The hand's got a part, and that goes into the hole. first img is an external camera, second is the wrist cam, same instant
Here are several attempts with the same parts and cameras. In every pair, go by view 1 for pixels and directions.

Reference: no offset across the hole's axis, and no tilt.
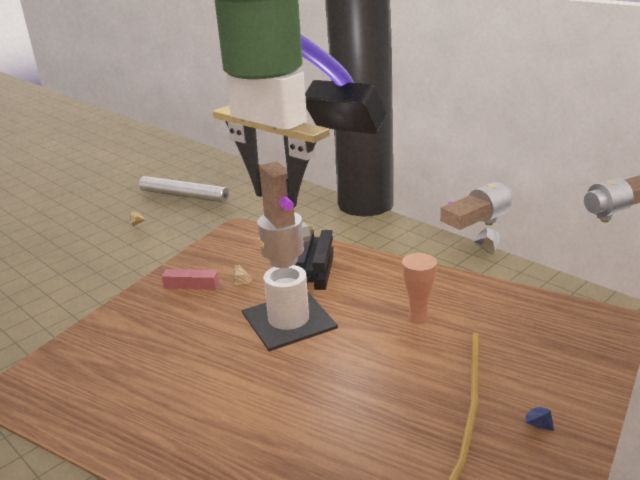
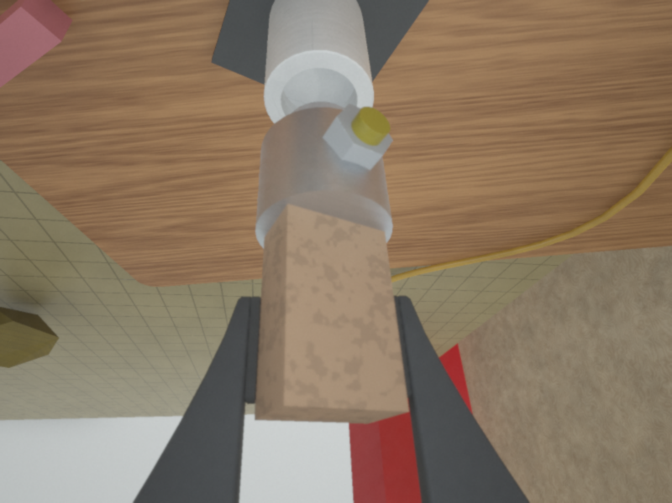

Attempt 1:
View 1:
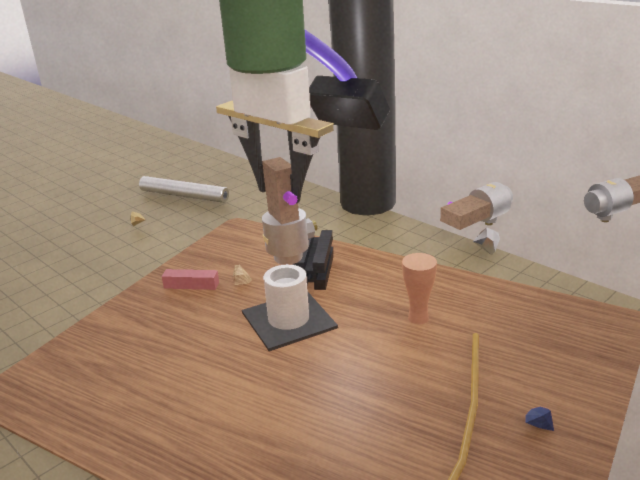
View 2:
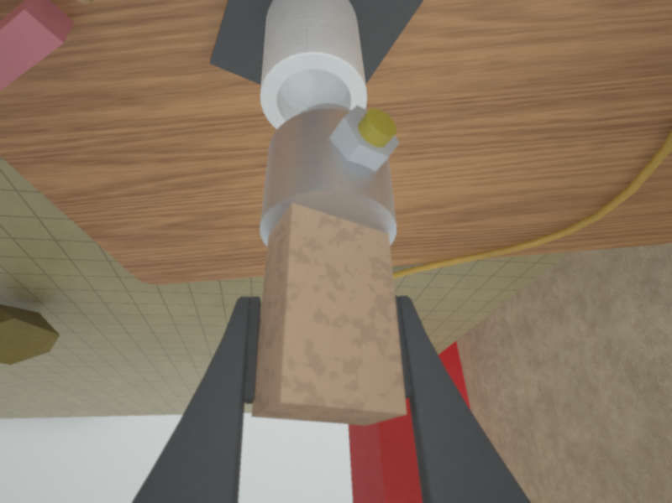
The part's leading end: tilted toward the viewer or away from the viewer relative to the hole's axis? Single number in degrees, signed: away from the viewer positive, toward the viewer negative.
-2
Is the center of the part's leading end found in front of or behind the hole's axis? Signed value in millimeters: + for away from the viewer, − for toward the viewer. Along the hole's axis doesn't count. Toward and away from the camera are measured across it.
-1.3
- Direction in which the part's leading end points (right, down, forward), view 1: [0.08, 0.89, 0.45]
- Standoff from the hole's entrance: 17.3 mm

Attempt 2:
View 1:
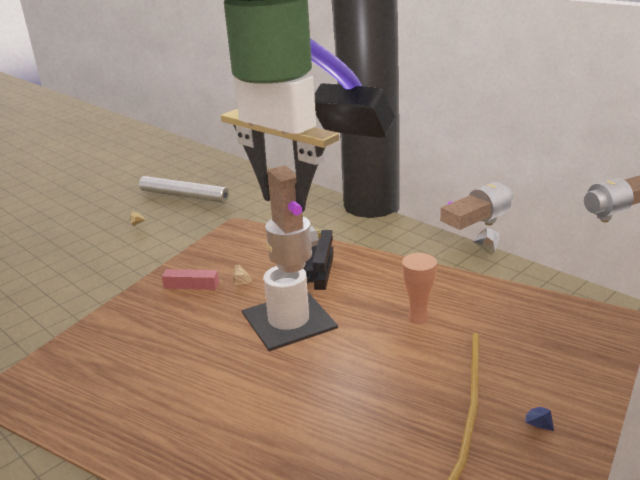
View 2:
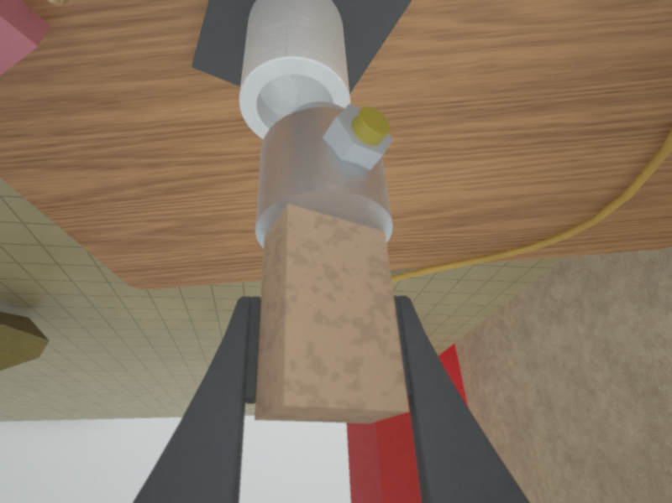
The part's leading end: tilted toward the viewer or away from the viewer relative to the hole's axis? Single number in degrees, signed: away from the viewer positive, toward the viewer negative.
0
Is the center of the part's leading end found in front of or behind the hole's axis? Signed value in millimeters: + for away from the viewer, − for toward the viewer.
-4.8
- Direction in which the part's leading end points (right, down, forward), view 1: [0.05, 0.88, 0.48]
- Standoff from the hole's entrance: 11.7 mm

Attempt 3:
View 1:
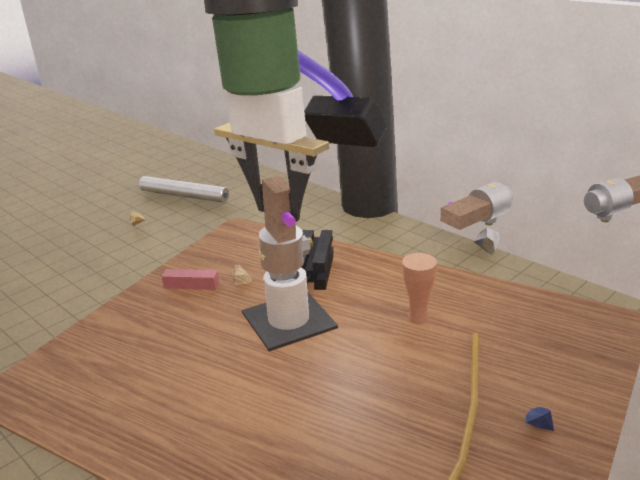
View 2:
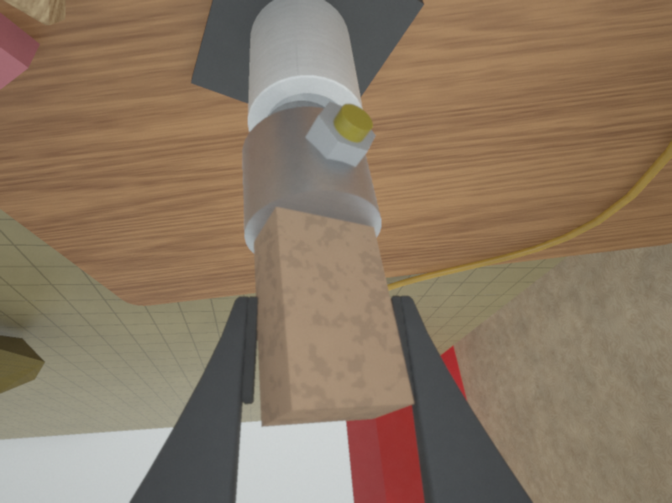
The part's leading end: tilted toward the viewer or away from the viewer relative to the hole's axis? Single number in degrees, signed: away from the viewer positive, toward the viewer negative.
2
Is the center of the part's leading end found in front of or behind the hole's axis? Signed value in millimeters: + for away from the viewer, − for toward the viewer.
1.5
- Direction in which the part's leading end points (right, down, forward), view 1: [0.02, 0.86, 0.51]
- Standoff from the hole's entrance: 1.6 mm

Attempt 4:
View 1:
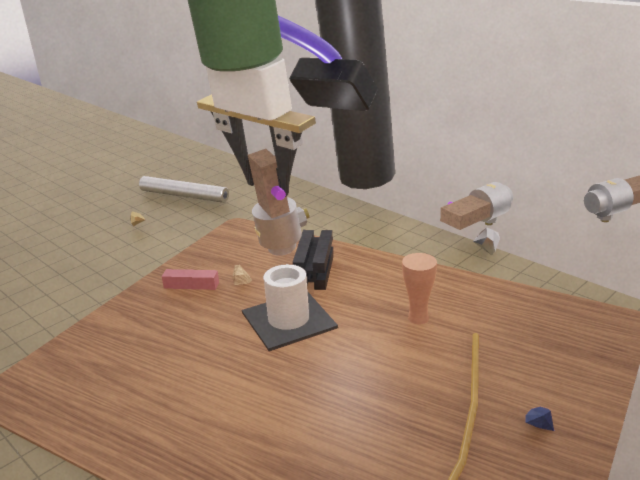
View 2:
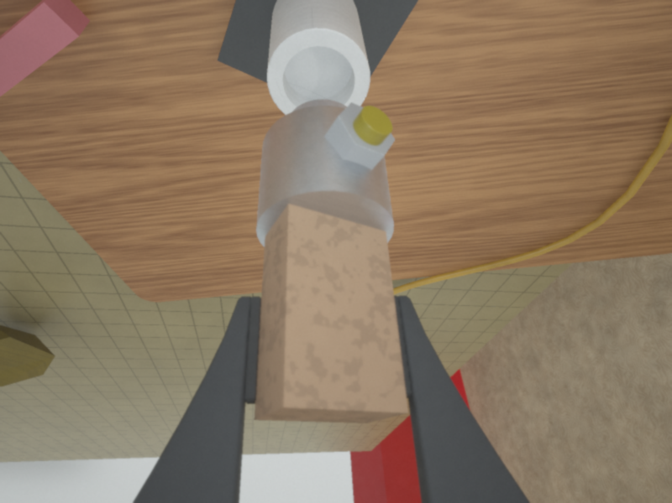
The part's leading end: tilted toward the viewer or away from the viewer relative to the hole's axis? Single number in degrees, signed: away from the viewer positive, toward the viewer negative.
5
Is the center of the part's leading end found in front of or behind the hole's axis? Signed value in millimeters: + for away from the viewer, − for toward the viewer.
-0.1
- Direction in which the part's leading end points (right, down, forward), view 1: [0.14, 0.82, 0.55]
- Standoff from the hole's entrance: 27.2 mm
